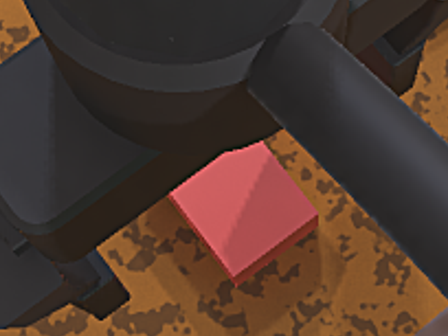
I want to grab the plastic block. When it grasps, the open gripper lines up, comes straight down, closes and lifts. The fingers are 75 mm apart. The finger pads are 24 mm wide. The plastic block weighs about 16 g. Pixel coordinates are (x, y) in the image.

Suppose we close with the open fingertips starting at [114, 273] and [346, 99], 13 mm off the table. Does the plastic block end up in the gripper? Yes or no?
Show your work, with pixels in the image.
Way in: clear.
The fingers overlap it by 4 mm from their tips.
Width at the pads: 26 mm
Once gripped, the pads press on it head-on.
Weight: about 16 g
Center of mass: [229, 189], 1 mm horizontally from the middle of where it's gripped
The pads can hold that.
Answer: Yes
